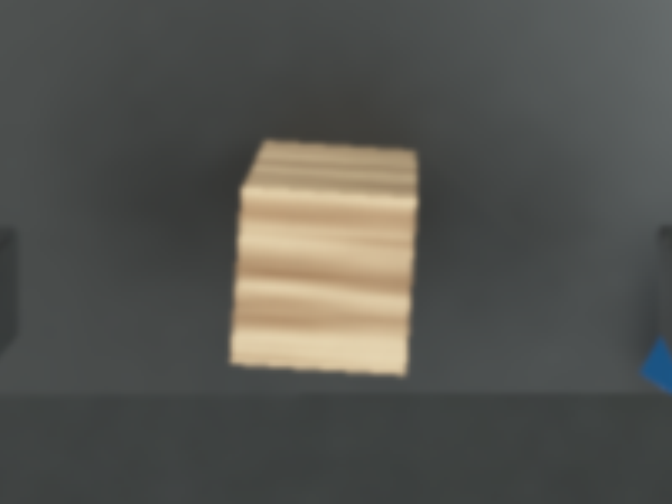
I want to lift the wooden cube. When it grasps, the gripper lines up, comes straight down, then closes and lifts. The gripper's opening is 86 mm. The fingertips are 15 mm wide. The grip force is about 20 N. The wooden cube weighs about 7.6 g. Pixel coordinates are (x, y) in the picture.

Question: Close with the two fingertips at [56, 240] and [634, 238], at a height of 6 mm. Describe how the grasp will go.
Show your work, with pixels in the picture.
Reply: Way in: clear.
The fingers overlap it by 17 mm from their tips.
Width at the pads: 23 mm
Once gripped, the pads press on it head-on.
Weight: about 7.6 g
Center of mass: [330, 249], 1 mm horizontally from the middle of where it's gripped
The pads can hold that.
Answer: It's held firmly, and lifts cleanly.
